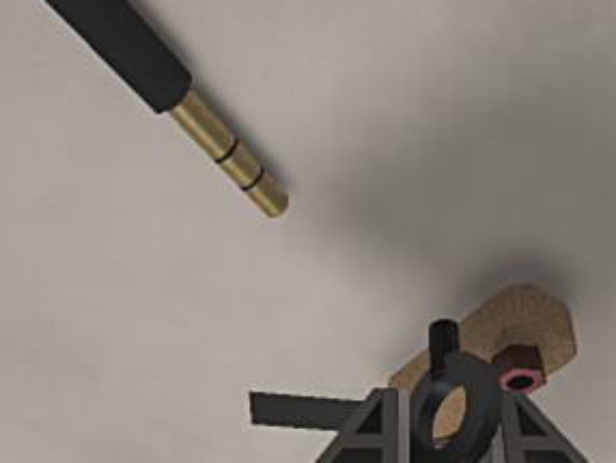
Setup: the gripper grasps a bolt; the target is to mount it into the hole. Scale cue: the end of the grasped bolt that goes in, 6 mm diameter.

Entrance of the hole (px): [520, 382]
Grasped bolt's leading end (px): [443, 327]
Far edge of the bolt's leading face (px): [445, 336]
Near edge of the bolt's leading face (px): [441, 317]
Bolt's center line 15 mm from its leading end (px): [447, 392]
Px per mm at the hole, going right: 3.9
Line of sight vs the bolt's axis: 50.8 degrees
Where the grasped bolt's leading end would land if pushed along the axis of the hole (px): [440, 268]
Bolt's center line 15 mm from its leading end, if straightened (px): [447, 392]
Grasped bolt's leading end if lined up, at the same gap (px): [526, 433]
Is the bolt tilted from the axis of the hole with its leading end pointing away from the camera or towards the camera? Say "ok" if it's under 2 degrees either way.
ok
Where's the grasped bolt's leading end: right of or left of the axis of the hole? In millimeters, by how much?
Left, 15.6 mm
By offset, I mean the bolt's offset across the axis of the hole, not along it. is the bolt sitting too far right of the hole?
no
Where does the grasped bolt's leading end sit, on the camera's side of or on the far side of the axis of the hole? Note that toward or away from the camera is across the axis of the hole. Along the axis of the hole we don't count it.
Camera's side
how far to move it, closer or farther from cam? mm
farther, 45.6 mm
